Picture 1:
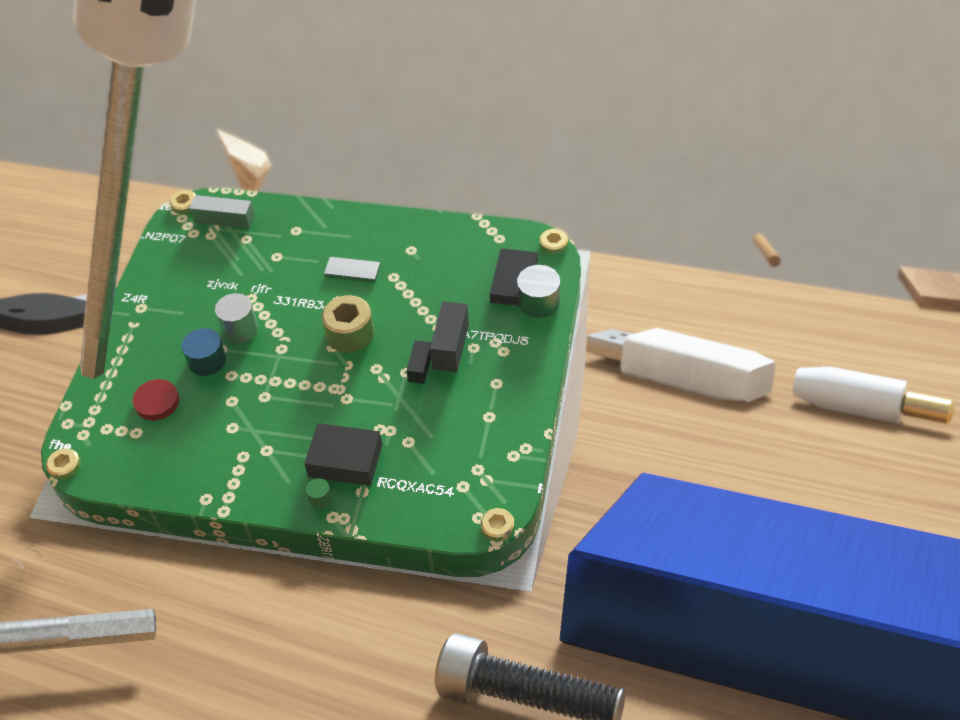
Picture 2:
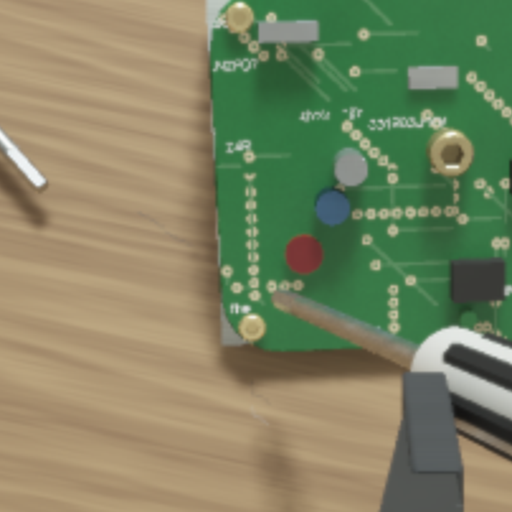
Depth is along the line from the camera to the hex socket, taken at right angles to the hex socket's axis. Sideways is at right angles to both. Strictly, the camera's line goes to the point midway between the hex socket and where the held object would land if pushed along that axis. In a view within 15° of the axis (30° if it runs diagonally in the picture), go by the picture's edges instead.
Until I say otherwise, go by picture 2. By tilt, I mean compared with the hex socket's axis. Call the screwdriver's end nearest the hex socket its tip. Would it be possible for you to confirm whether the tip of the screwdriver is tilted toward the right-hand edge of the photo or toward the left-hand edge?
It is tilted toward the left-hand edge.
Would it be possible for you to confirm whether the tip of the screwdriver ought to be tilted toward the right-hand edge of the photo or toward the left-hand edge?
It ought to be tilted toward the right-hand edge.
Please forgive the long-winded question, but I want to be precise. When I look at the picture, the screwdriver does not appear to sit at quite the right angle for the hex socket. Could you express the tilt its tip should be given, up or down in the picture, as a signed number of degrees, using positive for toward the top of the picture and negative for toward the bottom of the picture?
+5°
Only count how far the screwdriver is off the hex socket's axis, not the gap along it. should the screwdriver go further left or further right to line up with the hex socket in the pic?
further right
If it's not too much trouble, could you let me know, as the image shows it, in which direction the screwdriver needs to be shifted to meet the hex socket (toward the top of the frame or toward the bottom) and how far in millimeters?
Toward the top of the frame, 23.6 mm
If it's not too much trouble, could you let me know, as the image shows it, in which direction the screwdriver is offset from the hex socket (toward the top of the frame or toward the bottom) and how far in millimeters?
Toward the bottom of the frame, 23.6 mm
